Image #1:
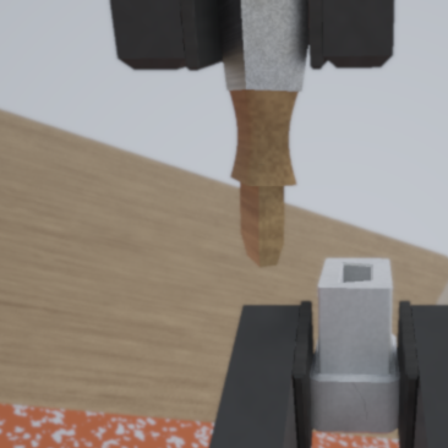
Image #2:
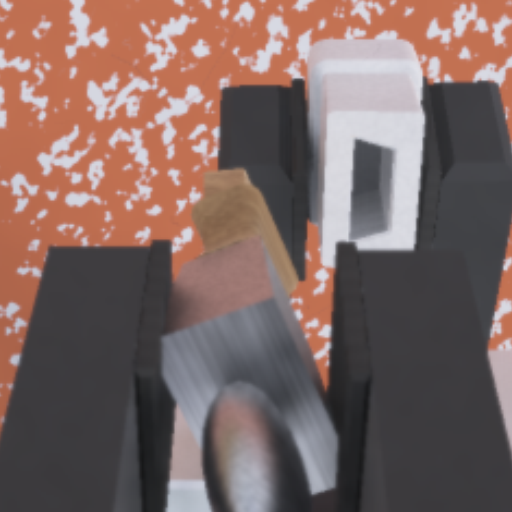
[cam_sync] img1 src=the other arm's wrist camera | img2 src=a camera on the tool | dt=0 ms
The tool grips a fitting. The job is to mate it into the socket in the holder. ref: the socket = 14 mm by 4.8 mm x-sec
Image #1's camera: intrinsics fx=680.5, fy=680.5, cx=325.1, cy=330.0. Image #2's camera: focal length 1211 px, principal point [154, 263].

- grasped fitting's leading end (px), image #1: [262, 260]
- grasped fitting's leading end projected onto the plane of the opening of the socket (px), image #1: [262, 271]
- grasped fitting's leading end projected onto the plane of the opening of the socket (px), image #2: [242, 193]

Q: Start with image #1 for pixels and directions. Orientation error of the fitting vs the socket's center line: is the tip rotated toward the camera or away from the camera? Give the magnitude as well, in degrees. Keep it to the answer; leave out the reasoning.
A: 0°

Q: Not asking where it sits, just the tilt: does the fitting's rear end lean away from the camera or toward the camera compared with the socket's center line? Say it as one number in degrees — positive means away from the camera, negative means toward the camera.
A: 0
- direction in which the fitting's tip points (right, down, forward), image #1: [-0.03, 0.95, 0.31]

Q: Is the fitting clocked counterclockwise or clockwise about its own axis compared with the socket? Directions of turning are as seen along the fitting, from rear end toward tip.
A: counterclockwise

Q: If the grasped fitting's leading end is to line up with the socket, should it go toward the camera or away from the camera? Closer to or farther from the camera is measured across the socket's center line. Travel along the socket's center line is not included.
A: toward

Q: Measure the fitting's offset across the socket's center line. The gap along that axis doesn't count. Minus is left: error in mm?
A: -15.6 mm
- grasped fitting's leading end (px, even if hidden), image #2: [242, 199]

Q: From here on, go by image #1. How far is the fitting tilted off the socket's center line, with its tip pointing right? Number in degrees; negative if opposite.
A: -2
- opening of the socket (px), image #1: [356, 271]
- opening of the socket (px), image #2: [371, 192]
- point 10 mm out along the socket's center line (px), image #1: [356, 211]
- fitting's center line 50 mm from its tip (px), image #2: [255, 442]
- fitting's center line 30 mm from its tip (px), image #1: [262, 67]
